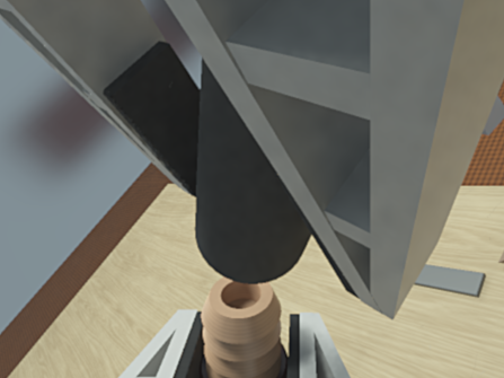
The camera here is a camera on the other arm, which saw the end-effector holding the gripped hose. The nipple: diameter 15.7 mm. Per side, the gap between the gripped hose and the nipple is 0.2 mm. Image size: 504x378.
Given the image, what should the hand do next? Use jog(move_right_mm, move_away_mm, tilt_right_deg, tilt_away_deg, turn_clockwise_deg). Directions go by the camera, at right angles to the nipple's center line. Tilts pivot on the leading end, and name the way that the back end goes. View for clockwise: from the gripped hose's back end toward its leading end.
jog(-2.4, 2.8, -7, 28, 0)
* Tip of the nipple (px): (241, 293)
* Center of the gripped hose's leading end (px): (251, 229)
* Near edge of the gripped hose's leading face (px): (250, 284)
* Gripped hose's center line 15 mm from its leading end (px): (263, 181)
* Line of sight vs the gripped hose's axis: 28°
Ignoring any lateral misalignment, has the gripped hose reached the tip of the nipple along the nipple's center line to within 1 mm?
No
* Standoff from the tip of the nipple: 16.7 mm
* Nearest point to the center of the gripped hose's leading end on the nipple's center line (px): (237, 221)
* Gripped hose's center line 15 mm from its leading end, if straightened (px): (249, 151)
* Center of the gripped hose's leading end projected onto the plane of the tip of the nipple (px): (254, 303)
